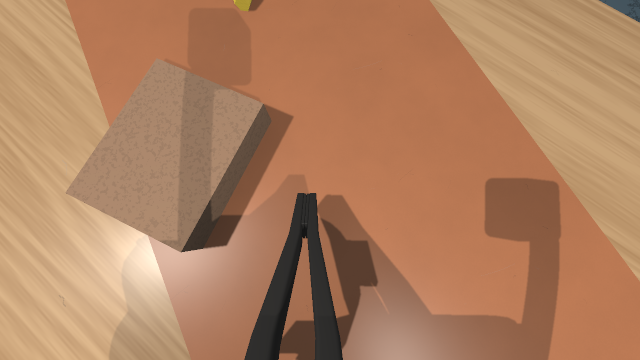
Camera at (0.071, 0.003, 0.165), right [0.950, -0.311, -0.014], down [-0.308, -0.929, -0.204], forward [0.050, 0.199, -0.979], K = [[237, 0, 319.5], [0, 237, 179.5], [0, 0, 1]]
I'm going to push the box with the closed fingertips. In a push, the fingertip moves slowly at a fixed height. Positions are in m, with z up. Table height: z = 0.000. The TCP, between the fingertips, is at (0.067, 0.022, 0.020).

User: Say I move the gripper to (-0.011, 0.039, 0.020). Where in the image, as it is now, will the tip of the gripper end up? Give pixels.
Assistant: (179, 215)

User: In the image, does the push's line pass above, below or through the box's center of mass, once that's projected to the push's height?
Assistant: Below it

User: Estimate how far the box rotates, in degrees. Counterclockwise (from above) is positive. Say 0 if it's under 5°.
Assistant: -18
